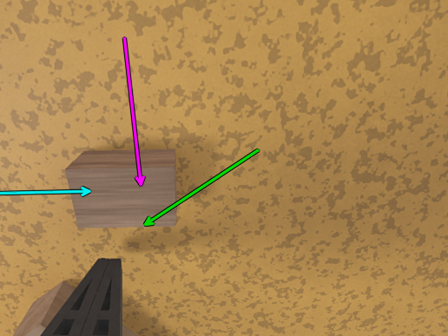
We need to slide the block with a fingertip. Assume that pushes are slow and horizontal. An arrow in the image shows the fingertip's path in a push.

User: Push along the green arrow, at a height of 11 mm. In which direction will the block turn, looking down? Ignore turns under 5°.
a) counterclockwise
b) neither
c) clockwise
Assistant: c
